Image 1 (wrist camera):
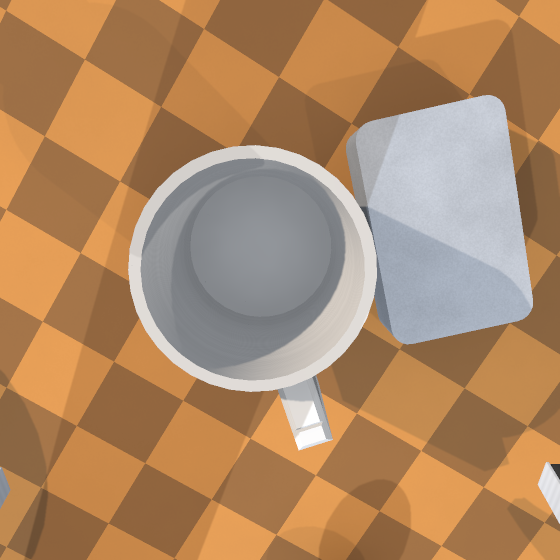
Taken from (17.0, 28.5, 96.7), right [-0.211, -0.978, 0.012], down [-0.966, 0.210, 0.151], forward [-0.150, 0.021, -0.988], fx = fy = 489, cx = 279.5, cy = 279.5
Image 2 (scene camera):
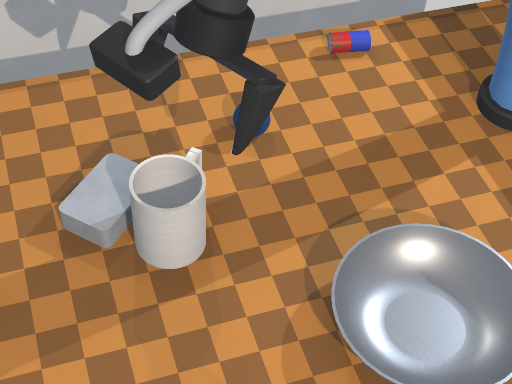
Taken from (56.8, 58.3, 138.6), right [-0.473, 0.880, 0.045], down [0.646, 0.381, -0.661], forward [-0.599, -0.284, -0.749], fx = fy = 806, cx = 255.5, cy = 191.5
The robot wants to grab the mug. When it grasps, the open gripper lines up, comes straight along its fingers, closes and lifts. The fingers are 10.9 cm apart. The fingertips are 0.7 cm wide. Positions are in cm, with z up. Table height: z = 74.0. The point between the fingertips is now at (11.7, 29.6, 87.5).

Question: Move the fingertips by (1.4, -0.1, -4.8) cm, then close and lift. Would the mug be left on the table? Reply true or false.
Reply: true

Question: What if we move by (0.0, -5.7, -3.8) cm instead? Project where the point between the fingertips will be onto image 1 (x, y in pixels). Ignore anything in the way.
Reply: (476, 359)

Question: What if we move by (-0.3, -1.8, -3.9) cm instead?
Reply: (340, 397)
